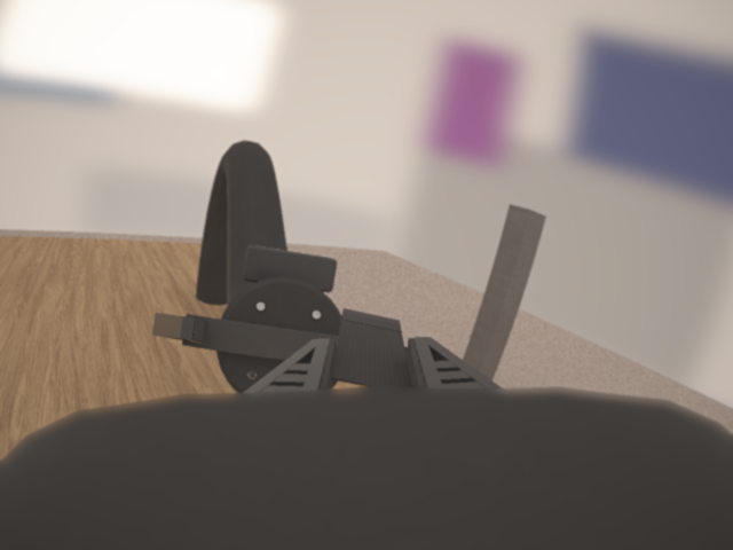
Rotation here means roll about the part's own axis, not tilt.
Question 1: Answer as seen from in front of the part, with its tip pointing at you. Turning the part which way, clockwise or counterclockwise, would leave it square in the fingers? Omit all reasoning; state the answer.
clockwise
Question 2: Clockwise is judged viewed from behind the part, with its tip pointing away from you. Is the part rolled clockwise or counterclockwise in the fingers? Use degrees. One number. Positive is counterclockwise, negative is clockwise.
-14
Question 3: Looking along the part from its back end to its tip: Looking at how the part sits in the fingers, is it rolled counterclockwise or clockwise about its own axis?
clockwise
